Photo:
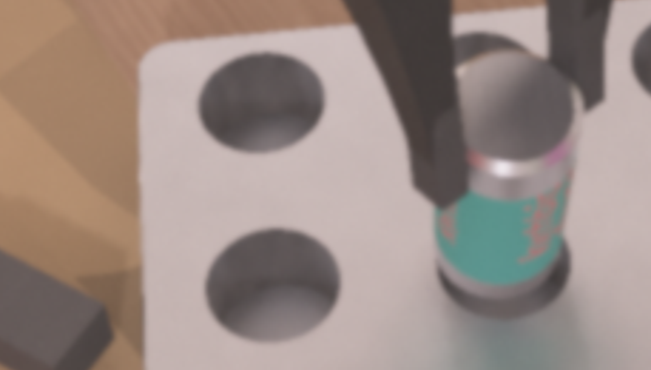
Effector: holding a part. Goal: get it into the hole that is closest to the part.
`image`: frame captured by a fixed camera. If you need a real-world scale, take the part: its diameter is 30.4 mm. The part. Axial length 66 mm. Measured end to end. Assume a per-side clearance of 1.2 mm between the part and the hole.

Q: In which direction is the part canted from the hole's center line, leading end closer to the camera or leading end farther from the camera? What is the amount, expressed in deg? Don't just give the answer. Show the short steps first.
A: Leading end at [496, 243]
50 mm back along its center line: [508, 144]
If it were straight, that would be at [494, 115]
The difference has a component of 26.9 px closer to the camera
At about 3.69 px/mm, that's 26.9 / 3.69 = 7.3 mm
Its upper end leans asin(7.3 / 50) = 8° that way, so its leading end points farther from the camera
Answer: 8° farther
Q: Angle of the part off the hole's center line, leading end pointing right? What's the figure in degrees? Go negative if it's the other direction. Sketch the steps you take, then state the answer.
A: Leading end at [496, 243]
50 mm back along its center line: [508, 144]
If it were straight, that would be at [494, 115]
The difference has a component of 13.2 px right
At about 4.61 px/mm, that's 13.2 / 4.61 = 2.9 mm
Its upper end leans asin(2.9 / 50) = 3° that way, so its leading end points left
Answer: -3
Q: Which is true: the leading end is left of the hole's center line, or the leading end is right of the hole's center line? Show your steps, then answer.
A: Leading end at [496, 243], hole at [503, 261]
Gap along the axis ≈ 4.6 mm
Pushed straight in, it lands at [496, 254]
Its miss has a component of 6.9 px left
Scale that way ≈ 4.17 px/mm
Offset = 6.9 / 4.17 = 1.7 mm
Answer: left
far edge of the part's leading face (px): [496, 194]
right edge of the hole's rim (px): [571, 260]
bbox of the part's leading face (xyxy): [441, 194, 551, 294]
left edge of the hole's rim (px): [435, 262]
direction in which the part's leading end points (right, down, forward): [-0.03, 0.43, 0.90]
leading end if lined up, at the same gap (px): [503, 251]
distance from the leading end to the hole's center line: 2.7 mm
